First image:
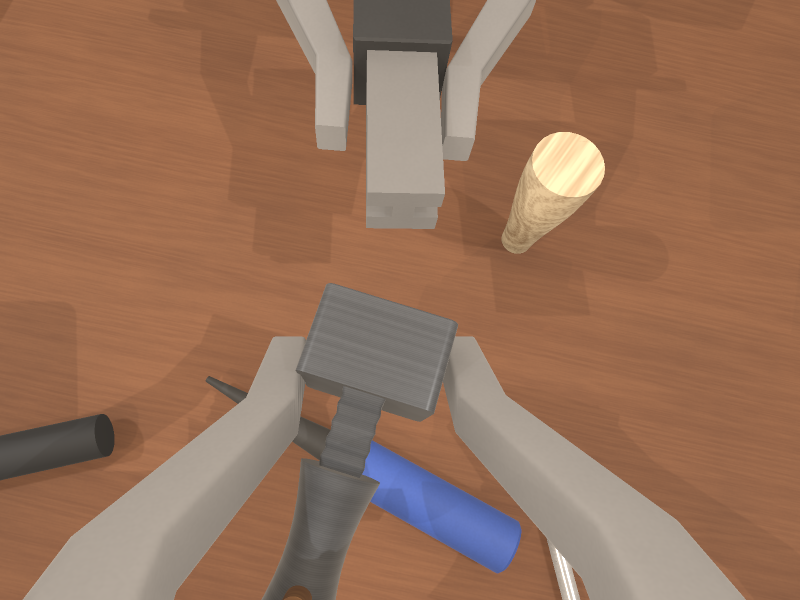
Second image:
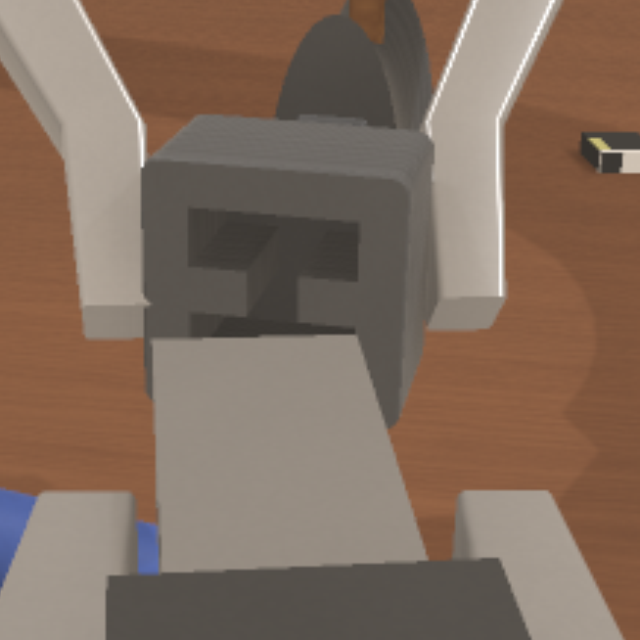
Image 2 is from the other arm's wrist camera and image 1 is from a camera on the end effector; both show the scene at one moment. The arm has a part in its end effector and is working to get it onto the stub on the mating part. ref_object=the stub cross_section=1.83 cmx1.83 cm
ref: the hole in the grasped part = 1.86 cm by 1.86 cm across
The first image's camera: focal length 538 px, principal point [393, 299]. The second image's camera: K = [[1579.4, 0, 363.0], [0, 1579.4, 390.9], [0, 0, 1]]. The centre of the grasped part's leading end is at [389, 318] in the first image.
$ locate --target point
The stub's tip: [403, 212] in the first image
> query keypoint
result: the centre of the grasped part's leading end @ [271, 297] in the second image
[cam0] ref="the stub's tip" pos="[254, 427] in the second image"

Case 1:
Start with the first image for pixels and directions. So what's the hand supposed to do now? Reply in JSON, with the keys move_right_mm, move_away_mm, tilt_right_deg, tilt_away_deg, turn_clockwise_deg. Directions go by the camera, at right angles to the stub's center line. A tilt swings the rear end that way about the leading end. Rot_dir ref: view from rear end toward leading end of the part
{"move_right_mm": 4.0, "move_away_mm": 1.0, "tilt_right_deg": 18, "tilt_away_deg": -2, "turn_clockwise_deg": 0}
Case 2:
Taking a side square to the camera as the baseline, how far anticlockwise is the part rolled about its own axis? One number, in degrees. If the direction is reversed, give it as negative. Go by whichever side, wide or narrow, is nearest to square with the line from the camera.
1
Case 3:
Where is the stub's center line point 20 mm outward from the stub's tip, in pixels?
[405, 286]
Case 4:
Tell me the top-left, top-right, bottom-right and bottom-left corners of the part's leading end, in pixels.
[325, 280], [460, 321], [440, 349], [332, 315]
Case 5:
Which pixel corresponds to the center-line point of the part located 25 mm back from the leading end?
[356, 423]
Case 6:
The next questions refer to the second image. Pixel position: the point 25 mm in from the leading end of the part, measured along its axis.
[317, 227]
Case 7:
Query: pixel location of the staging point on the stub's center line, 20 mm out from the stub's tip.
[239, 335]
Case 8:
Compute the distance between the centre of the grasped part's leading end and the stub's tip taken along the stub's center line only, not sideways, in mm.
28.2
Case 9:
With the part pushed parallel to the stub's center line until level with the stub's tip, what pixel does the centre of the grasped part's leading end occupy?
[298, 419]
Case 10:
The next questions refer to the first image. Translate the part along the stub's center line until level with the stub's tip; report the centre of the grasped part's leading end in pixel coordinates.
[387, 210]
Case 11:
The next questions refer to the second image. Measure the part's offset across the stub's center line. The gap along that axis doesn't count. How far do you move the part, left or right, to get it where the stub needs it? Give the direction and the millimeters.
4.1 mm left
